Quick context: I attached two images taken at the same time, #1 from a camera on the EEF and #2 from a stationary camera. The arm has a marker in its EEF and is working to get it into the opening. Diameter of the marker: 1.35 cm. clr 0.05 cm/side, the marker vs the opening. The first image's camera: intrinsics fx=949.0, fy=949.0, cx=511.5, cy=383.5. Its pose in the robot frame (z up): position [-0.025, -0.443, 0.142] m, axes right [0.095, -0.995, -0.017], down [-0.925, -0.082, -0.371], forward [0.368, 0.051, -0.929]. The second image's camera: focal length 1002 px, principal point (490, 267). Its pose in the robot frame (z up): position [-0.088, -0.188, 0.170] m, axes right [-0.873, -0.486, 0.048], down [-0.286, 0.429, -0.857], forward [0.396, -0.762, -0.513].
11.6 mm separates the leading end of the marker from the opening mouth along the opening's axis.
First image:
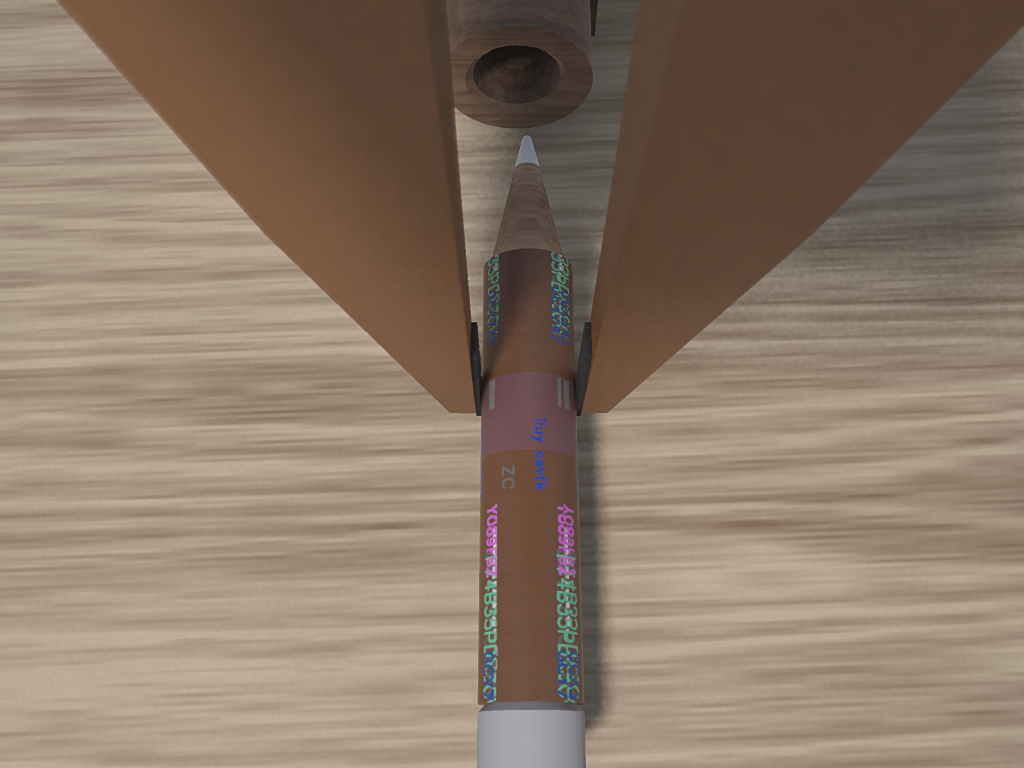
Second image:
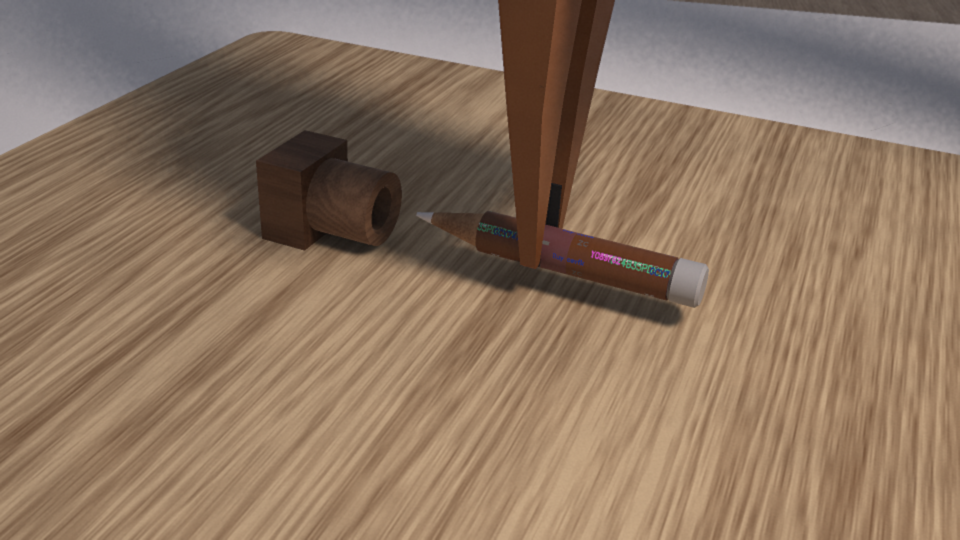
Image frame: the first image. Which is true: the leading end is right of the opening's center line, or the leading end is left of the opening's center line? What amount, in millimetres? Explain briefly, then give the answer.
Leading end at (526, 138), opening at (516, 81)
Gap along the axis ≈ 11.6 mm
Pushed straight in, it lands at (526, 79)
Its miss has a component of 9.7 px right
Scale that way ≈ 6.06 px/mm
Offset = 9.7 / 6.06 = 1.6 mm
Final answer: 1.6 mm right
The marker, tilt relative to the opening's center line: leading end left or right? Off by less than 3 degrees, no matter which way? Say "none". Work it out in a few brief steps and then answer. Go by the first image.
Leading end at (526, 138)
50 mm back along its center line: (529, 433)
If it were straight, that would be at (529, 433)
The difference has a component of 0.0 px right
At about 7.11 px/mm, that's 0.0 / 7.11 = 0.0 mm
Its back end leans asin(0.0 / 50) = 0° that way
Final answer: none
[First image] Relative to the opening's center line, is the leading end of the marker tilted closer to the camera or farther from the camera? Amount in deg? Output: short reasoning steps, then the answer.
If it were straight, the marker would be seen about 54° from end-on
It's seen about 54° from end-on
Its back end leans 54 - 54 = 0°
Final answer: 0 degrees
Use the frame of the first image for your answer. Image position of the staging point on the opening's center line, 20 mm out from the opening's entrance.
(517, 184)
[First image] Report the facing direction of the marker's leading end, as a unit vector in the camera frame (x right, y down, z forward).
[0.00, -0.93, 0.37]
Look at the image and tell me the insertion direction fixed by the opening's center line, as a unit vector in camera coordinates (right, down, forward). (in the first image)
[0.00, -0.93, 0.37]
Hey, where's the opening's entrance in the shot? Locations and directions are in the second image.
(384, 209)
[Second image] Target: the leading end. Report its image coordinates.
(417, 214)
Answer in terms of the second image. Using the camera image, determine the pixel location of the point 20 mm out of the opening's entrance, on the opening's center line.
(438, 223)
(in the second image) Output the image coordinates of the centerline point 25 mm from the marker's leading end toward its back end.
(486, 231)
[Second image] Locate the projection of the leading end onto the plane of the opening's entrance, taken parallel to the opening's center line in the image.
(386, 206)
